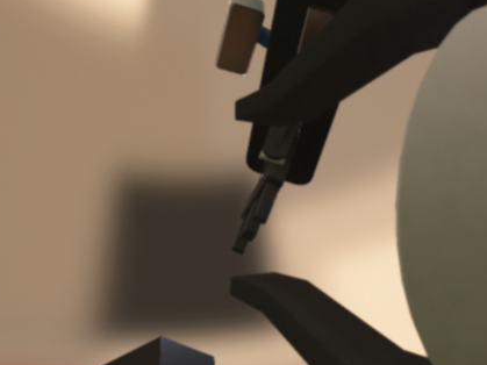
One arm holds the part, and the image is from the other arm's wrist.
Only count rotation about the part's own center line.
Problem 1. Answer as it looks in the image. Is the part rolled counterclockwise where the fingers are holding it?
No

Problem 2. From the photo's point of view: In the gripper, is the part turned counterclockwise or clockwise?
Clockwise

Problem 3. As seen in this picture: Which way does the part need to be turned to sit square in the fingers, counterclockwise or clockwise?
Counterclockwise

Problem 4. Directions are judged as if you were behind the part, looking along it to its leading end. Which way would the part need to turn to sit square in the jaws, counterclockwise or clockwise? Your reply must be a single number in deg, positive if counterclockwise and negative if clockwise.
-14
